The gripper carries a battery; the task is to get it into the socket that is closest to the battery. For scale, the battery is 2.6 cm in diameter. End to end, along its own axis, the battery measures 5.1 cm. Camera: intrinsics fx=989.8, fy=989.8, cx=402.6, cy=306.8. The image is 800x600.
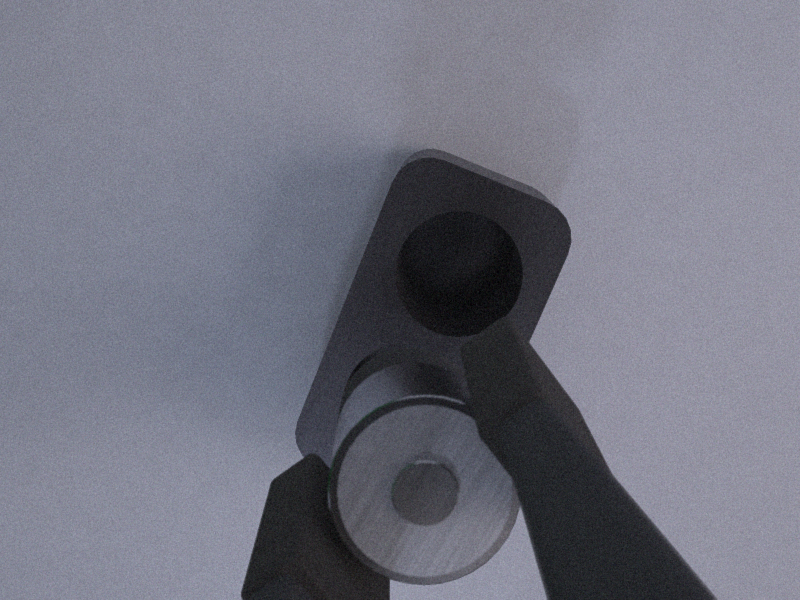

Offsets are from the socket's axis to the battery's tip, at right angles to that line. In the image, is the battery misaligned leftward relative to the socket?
No

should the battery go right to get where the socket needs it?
no

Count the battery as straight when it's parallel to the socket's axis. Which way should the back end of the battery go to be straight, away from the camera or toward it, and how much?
Away from the camera, 7 degrees.

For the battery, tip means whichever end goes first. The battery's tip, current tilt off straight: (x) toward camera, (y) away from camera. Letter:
y

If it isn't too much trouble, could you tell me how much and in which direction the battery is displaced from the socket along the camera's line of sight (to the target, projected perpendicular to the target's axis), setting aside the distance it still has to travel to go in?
7.9 mm toward the camera

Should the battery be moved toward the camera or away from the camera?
away from the camera

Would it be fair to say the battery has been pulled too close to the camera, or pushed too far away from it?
pulled

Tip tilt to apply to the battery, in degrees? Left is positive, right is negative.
-3°
